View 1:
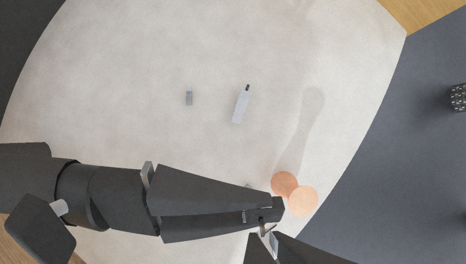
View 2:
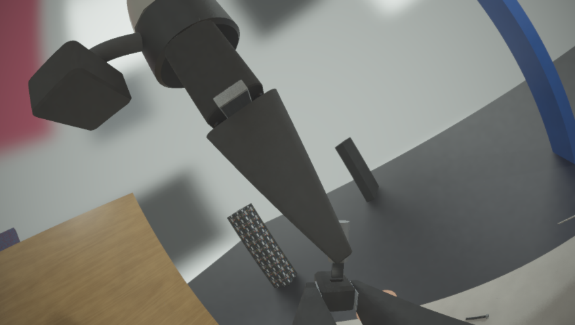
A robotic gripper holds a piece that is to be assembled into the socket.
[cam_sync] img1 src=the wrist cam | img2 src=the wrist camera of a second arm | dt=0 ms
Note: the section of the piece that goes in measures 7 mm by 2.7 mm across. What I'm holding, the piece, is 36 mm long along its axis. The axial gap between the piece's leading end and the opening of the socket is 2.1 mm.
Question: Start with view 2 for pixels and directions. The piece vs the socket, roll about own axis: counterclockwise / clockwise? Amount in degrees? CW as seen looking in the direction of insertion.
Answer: Can't tell exactly from this view: probably between 19° clockwise and 13° counterclockwise. A closer look or another angle would help.
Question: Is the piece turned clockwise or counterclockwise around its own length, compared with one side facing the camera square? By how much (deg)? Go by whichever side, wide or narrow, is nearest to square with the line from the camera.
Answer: Hard to tell from this view: somewhere between 16° clockwise and 25° counterclockwise. A closer look or another angle would help.
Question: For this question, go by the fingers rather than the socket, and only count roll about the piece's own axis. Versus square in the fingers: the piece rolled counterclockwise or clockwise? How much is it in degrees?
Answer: Hard to tell from this view: somewhere between 27° clockwise and 4° counterclockwise. I'd look again from closer, or from another side.
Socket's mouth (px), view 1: [260, 219]
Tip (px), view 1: [261, 221]
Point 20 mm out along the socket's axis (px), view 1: [263, 239]
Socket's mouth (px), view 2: [337, 280]
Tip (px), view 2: [336, 277]
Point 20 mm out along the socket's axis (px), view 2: [338, 250]
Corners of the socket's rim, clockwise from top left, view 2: [330, 279], [342, 278], [343, 281], [331, 281]
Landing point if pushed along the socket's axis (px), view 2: [336, 280]
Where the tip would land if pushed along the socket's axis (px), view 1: [260, 219]
